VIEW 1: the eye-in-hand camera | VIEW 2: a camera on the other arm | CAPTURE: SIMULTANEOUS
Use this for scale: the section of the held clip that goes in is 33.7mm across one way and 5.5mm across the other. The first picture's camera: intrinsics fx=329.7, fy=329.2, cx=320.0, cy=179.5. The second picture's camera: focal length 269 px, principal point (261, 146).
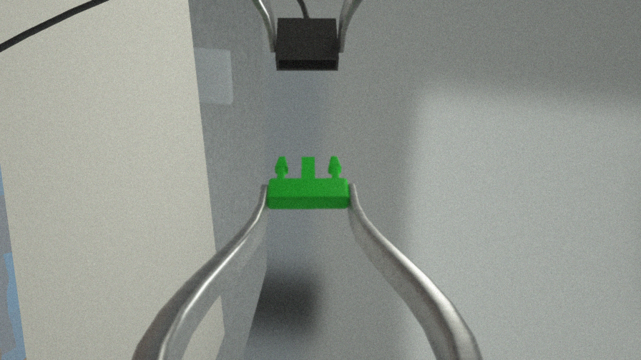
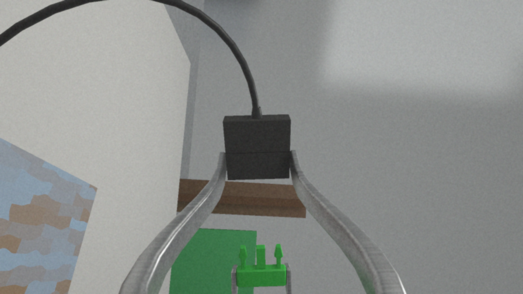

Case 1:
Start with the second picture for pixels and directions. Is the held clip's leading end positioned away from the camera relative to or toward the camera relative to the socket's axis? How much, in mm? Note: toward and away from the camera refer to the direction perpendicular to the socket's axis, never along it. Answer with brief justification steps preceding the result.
The second picture: leading end at (260, 246), socket at (258, 175)
The first picture: leading end at (308, 160), socket at (307, 64)
Let g be the gap along the axis, d the offset away from the second picture's camera, and s the offset to the right in the second picture
s ≈ 0.1 mm
In the second picture it looks 53.3 mm out along the axis: 0.86 g - 0.51 d = 53.3
In the first picture it looks 47.5 mm out along the axis: 0.66 g + 0.76 d = 47.5
Solving: g = 65.4 mm, d = 5.7 mm
Answer: 5.7 mm away
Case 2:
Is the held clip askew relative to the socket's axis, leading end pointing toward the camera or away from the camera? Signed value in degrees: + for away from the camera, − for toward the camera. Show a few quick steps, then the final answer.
Leading end at (260, 246)
30 mm back along its center line: (261, 282)
If it were straight, that would be at (261, 274)
The difference has a component of 9.4 px toward the camera
At about 1.1 px/mm, that's 9.4 / 1.1 = 8.5 mm
Its back end leans asin(8.5 / 30) = 16° that way, so its leading end points away from the camera
Answer: 16
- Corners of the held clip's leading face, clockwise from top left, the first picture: (278, 156), (337, 156), (336, 164), (279, 164)
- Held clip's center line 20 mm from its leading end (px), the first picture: (308, 187)
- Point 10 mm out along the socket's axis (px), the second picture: (258, 188)
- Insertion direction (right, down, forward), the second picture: [-0.02, -0.91, -0.42]
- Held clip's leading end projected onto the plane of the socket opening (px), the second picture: (258, 170)
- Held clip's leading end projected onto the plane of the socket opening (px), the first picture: (307, 72)
